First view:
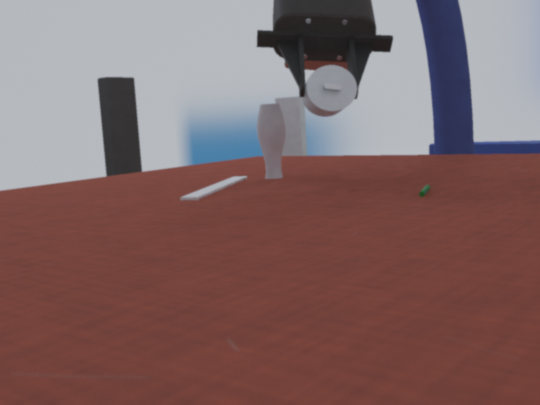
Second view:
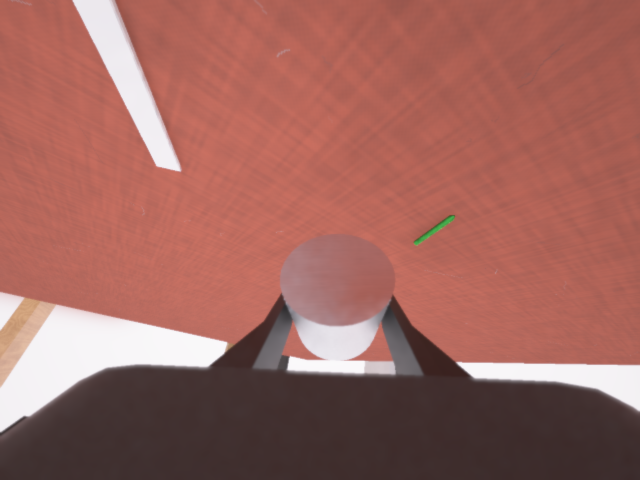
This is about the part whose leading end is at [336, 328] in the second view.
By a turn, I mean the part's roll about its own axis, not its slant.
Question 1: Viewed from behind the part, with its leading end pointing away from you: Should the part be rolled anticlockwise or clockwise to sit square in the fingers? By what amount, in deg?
4° clockwise
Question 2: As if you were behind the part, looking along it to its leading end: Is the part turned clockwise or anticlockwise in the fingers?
anticlockwise
